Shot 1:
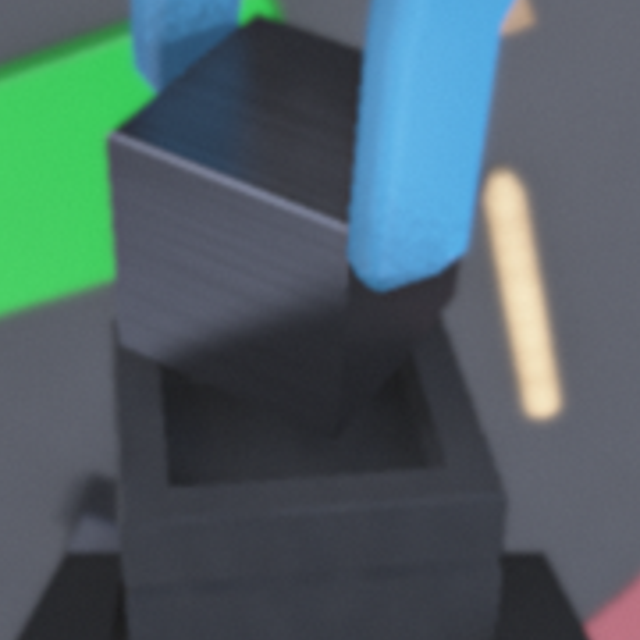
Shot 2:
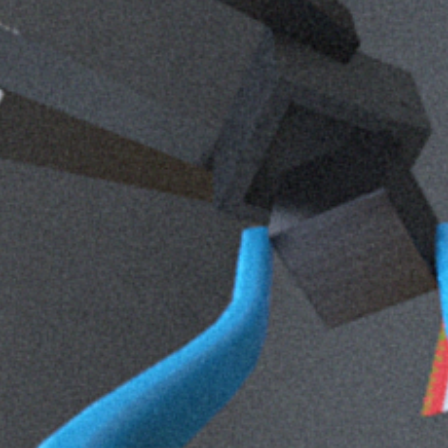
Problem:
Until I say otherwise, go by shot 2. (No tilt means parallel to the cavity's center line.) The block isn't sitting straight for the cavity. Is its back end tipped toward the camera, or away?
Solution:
Toward

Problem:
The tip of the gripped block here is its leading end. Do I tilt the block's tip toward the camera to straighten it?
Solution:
Yes.

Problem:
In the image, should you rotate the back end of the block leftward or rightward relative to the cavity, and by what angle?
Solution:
Rightward, 9°

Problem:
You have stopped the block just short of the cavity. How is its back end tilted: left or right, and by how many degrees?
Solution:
Left, 9°

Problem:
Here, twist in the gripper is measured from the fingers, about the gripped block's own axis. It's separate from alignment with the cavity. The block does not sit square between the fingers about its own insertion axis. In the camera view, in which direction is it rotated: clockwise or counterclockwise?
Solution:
Counterclockwise

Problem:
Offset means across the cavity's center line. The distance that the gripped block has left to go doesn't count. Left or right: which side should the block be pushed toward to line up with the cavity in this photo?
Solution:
left

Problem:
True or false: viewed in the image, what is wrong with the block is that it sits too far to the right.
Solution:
True

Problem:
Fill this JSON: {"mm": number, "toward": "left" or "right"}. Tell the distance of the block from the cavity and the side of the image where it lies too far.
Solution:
{"mm": 5.8, "toward": "right"}

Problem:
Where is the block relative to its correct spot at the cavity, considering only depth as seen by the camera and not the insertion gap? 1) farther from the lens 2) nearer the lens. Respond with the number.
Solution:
1
